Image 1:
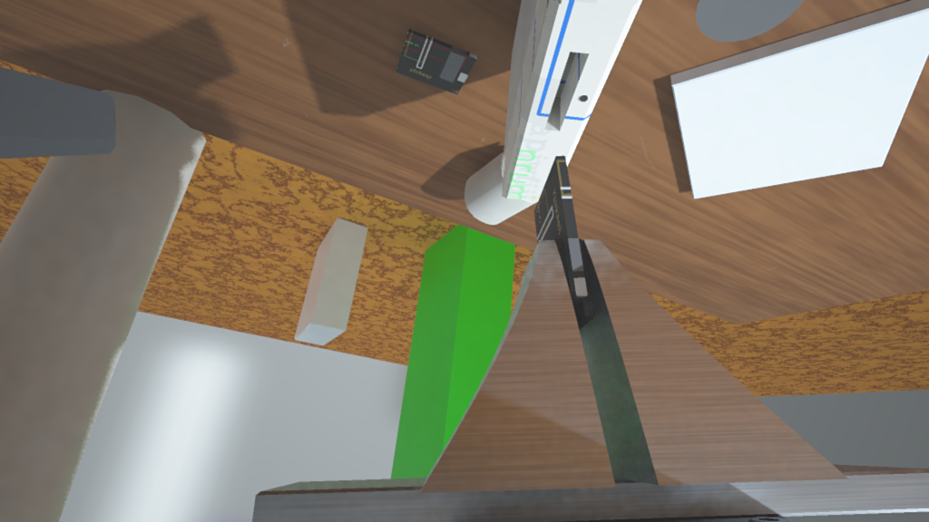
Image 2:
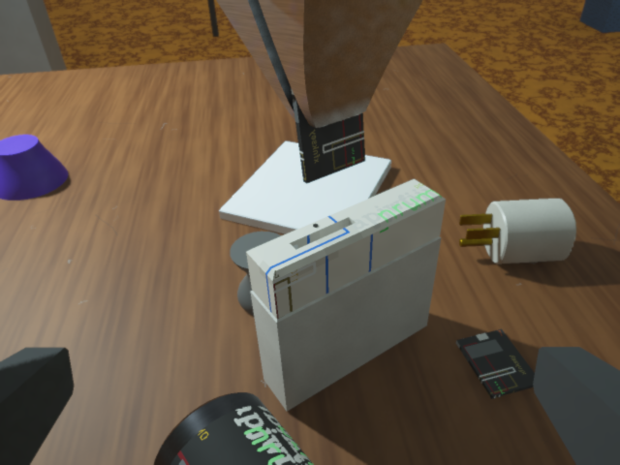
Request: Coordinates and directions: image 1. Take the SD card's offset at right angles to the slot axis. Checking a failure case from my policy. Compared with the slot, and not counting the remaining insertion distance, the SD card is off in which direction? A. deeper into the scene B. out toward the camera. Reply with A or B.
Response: A
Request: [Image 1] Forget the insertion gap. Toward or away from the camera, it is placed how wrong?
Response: Too far away from the camera
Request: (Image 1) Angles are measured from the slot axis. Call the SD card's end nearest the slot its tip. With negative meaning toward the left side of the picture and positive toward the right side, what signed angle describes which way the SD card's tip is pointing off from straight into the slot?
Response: -8°
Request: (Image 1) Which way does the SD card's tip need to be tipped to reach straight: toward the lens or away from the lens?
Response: Away from the lens, by 2°.
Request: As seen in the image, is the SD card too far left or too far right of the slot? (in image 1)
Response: Too far left
